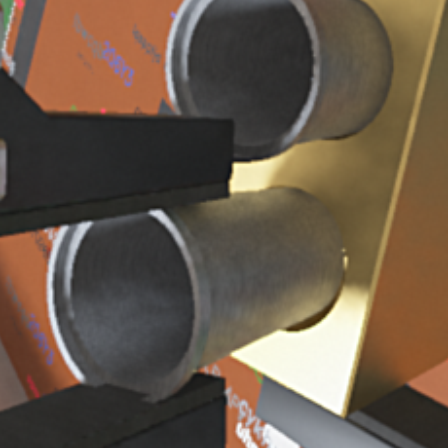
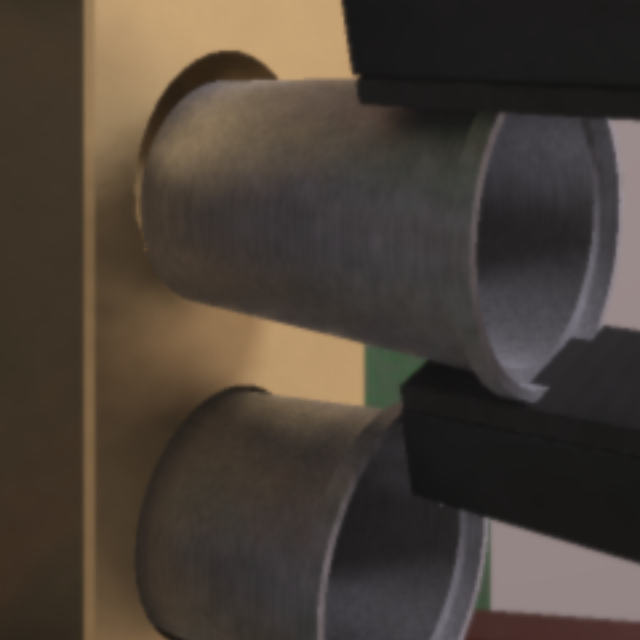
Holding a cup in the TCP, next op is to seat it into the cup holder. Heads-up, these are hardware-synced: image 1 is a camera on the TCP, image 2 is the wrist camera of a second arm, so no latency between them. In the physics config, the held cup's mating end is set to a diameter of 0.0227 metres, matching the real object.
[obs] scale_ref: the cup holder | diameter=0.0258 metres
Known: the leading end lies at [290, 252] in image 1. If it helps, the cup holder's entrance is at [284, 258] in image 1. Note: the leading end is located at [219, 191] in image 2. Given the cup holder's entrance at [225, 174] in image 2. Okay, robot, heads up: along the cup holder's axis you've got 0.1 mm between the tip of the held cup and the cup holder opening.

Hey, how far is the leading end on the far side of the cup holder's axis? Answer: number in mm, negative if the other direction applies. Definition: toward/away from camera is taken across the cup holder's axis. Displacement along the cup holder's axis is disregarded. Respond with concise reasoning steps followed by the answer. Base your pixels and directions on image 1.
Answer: Image 1: leading end at [290, 252], cup holder at [284, 258]
Image 2: leading end at [219, 191], cup holder at [225, 174]
Let g be the gap along the axis, d the offset away from image 1's camera, and s the offset downward in image 1
s ≈ -0.8 mm
In image 1 it looks -1.3 mm out along the axis: 0.63 g + 0.77 d = -1.3
In image 2 it looks 1.8 mm across the axis (down is positive): -0.69 d - 0.73 s = 1.8
Solving: g = 0.1 mm, d = -1.8 mm
=> -1.8
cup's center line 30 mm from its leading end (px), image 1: [164, 286]
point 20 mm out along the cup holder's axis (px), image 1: [205, 280]
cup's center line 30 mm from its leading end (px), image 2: [470, 217]
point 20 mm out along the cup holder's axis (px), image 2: [384, 189]
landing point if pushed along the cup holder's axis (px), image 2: [218, 190]
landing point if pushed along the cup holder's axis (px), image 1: [291, 252]
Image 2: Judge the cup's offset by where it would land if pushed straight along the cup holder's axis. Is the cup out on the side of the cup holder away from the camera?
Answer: No
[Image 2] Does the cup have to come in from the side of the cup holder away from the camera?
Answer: No
